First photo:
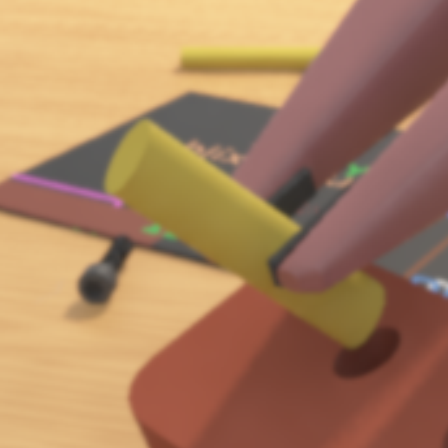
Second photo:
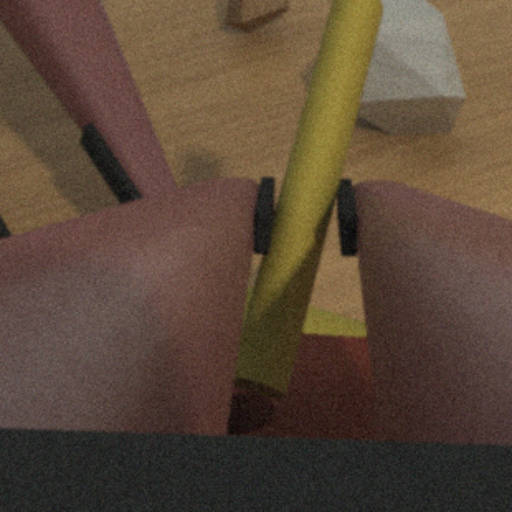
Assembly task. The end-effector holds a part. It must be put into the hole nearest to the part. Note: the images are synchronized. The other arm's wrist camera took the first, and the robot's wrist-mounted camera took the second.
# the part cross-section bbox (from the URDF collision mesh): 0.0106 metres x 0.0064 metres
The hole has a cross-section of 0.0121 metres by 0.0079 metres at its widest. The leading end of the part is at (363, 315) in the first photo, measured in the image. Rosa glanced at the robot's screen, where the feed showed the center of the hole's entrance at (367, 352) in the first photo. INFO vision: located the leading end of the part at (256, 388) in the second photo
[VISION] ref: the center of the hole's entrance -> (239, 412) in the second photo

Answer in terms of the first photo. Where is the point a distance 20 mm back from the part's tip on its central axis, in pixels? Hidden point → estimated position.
(271, 253)
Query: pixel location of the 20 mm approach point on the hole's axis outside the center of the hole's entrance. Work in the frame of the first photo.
(337, 246)
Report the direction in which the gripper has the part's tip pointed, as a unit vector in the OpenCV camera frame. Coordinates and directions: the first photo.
[0.70, 0.40, 0.59]
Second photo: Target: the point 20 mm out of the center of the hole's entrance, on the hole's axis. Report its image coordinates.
(241, 231)
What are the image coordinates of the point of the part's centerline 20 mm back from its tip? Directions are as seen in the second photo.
(303, 211)
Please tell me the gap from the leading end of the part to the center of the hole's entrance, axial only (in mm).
3.9 mm
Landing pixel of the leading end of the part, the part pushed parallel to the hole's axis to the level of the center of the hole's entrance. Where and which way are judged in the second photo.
(256, 424)
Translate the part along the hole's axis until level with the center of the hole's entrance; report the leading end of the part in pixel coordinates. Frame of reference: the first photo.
(369, 335)
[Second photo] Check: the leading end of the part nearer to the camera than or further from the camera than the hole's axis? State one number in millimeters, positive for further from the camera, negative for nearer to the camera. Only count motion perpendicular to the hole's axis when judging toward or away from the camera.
-3.2
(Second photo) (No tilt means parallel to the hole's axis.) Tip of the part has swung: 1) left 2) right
1
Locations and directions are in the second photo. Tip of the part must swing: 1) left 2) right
2
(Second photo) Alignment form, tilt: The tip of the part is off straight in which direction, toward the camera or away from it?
The tip is off straight by 27° toward the camera.
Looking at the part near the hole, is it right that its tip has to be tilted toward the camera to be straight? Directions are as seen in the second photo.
No
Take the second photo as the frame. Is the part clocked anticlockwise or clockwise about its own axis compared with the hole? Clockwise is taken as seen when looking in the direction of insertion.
Anticlockwise
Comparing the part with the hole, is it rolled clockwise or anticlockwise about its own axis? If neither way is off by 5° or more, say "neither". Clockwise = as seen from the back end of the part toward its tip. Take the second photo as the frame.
Anticlockwise
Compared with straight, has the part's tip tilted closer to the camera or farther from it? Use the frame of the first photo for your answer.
Farther from the camera.
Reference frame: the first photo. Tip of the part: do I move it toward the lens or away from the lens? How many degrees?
Toward the lens, 8°
